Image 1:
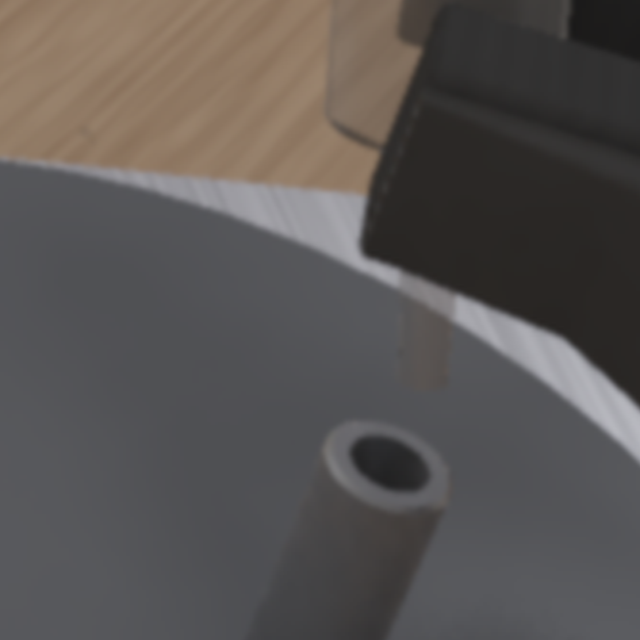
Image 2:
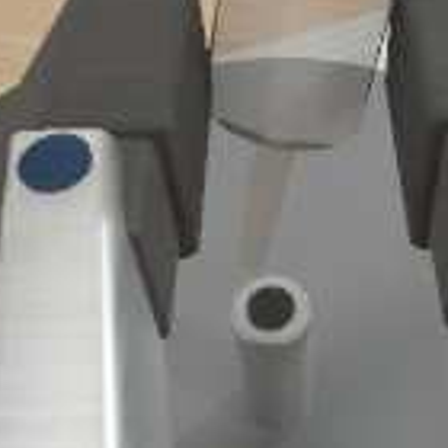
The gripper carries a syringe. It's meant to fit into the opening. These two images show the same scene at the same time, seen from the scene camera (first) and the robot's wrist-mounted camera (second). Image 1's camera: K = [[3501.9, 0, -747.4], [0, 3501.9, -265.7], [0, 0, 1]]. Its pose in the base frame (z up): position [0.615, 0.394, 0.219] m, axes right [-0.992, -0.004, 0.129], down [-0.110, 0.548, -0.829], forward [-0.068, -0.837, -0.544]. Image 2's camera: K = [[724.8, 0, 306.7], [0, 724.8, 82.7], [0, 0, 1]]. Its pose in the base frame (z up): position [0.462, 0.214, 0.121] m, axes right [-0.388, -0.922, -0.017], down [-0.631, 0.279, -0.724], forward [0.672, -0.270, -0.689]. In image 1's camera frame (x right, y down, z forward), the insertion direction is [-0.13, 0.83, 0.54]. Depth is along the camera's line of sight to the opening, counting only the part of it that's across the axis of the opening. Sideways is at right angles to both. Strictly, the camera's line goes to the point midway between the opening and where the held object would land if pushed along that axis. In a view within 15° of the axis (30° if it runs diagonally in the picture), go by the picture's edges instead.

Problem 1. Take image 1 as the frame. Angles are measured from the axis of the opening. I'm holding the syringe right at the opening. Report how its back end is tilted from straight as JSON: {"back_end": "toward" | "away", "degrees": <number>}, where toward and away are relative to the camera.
{"back_end": "away", "degrees": 10.4}
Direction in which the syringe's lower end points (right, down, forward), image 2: [-0.19, 0.86, 0.47]
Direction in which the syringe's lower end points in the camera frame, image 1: [0.03, 0.96, 0.28]

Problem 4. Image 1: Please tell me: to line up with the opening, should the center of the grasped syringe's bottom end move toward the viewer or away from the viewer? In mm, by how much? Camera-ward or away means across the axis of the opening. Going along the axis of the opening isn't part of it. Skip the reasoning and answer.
Away, 1.7 mm
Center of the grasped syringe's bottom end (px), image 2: (251, 259)
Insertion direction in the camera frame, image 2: [0.02, 0.72, 0.69]
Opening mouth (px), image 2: (270, 307)
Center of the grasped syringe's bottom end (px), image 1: (421, 380)
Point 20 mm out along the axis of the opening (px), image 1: (474, 265)
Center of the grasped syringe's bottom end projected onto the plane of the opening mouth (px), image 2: (256, 304)
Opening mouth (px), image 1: (390, 463)
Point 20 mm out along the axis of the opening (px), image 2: (260, 208)
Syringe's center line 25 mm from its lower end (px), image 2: (290, 66)
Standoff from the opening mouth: 9.8 mm
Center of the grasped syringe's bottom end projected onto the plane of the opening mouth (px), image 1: (381, 475)

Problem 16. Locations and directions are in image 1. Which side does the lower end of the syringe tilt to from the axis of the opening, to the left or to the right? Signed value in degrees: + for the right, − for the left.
+16.1

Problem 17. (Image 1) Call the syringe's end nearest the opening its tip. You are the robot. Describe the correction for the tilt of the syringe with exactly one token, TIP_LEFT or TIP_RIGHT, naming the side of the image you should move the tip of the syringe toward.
TIP_LEFT
